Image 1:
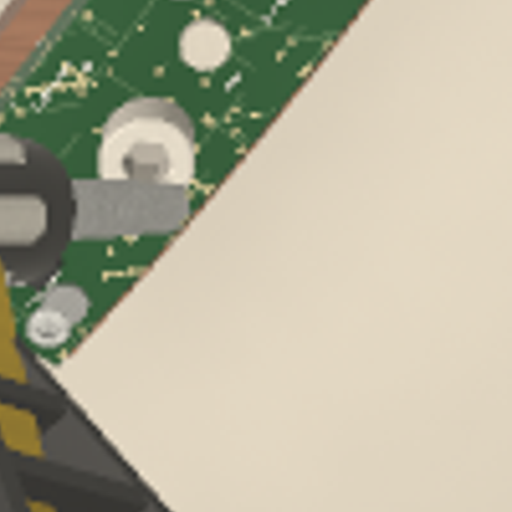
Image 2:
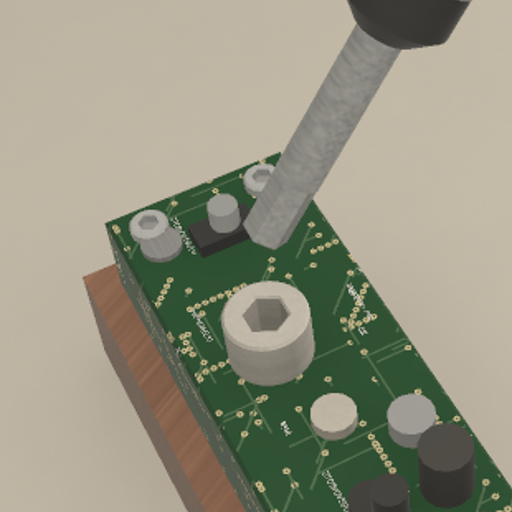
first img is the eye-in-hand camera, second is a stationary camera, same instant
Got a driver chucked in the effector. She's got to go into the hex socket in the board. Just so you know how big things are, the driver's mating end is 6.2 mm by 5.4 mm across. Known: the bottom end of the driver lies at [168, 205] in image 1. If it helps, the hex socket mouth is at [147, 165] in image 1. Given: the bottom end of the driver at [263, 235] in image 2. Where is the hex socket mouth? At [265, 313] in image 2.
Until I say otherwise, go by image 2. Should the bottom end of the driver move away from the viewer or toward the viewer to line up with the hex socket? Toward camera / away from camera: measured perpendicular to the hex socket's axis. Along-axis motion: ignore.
away
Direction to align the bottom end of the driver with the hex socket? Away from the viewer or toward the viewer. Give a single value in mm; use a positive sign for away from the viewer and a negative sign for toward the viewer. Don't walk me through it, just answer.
4.4
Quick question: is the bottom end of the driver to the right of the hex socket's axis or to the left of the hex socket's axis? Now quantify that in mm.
right, 1.5 mm
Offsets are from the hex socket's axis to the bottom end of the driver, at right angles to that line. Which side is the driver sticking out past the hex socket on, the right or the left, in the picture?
right
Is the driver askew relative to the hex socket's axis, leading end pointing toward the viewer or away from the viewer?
toward
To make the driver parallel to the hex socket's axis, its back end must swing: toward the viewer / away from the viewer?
toward
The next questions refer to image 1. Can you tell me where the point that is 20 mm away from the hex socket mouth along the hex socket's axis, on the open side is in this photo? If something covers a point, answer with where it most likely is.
[143, 231]
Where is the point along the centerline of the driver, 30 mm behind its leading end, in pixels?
[41, 210]
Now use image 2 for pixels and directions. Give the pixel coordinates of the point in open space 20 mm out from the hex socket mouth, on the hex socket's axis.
[248, 219]
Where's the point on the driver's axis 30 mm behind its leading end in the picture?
[370, 51]
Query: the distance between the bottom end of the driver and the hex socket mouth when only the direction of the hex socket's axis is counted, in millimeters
21.4 mm
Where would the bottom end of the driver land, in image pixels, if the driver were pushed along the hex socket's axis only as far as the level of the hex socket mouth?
[280, 336]
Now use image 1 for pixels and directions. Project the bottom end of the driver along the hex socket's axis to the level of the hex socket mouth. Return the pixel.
[169, 137]
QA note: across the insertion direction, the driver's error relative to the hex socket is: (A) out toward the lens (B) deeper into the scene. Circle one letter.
A
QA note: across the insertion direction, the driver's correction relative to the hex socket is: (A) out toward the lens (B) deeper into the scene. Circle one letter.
B
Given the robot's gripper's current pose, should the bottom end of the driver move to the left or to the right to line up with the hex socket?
left
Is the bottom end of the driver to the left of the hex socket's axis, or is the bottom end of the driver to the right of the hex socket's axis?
right
